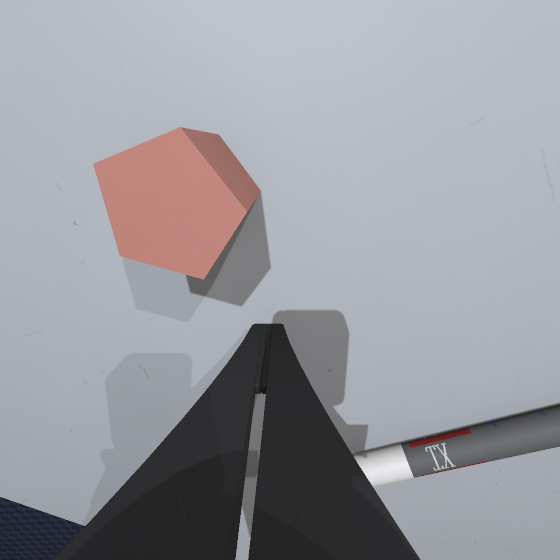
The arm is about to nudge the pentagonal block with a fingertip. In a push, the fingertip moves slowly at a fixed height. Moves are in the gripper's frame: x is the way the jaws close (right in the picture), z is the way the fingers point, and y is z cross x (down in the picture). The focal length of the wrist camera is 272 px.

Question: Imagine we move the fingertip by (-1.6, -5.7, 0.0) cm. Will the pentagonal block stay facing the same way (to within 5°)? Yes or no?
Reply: Yes
